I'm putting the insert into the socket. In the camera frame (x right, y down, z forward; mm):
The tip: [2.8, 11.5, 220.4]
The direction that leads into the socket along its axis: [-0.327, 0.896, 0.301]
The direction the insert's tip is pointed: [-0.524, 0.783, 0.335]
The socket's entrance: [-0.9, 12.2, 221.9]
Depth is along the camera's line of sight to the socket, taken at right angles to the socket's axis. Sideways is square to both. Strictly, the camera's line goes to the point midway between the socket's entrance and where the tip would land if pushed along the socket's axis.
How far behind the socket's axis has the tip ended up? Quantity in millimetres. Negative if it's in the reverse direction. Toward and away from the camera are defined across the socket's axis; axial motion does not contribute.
-0.8
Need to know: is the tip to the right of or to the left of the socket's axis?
right
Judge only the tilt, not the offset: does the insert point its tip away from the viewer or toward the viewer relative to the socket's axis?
away
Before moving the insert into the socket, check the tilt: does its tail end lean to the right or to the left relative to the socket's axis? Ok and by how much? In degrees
right, 13°
